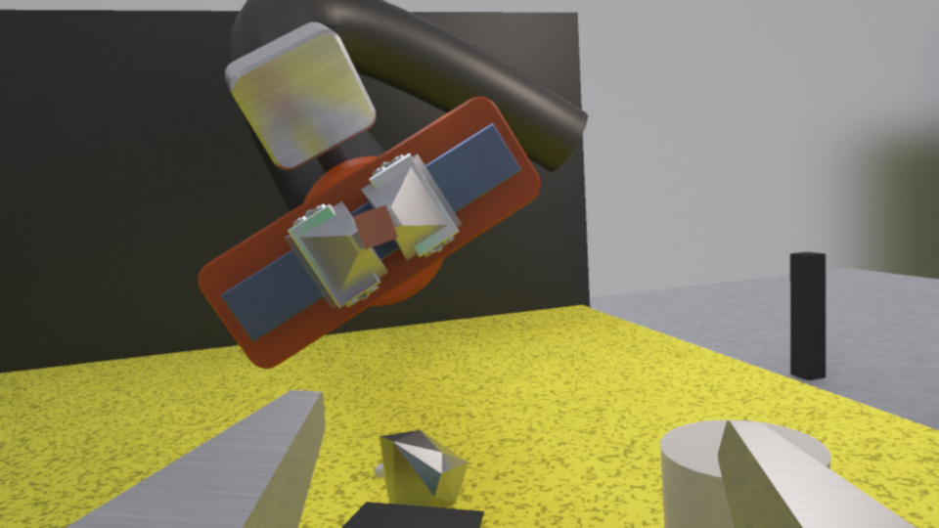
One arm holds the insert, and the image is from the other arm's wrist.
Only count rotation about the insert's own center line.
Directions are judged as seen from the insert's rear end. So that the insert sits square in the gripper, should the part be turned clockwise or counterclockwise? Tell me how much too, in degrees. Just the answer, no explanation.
Clockwise, 12.3 degrees
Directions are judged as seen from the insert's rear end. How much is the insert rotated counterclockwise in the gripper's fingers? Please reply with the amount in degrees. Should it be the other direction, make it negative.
12.3
